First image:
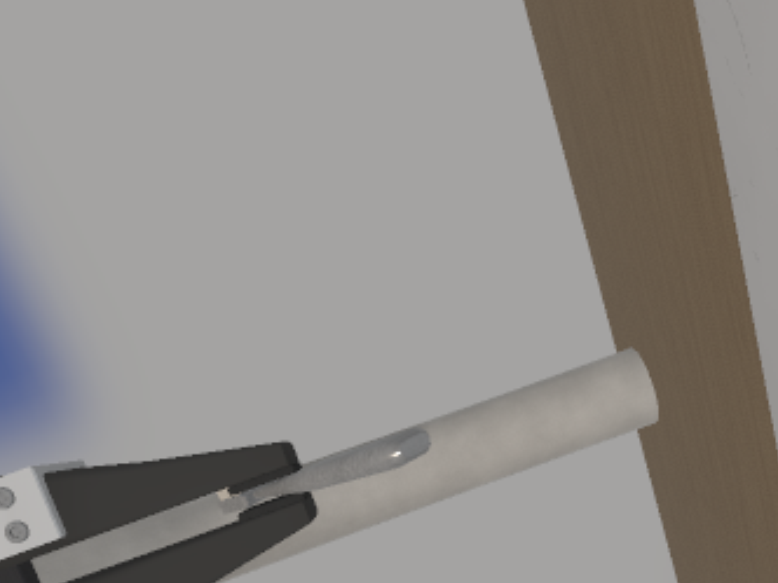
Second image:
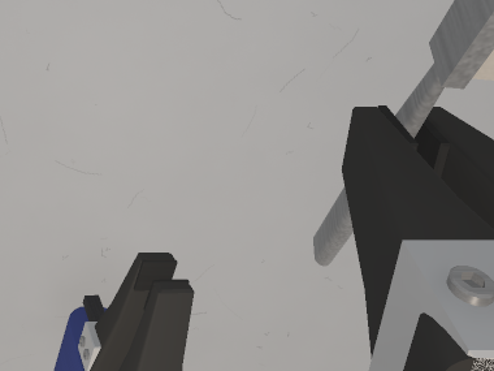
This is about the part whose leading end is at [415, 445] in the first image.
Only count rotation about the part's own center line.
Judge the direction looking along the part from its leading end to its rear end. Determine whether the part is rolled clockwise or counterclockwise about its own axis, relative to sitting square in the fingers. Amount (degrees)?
counterclockwise, 7.1°

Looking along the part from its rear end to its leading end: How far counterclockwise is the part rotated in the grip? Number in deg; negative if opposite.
-7.1

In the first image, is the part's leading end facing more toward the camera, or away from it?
toward
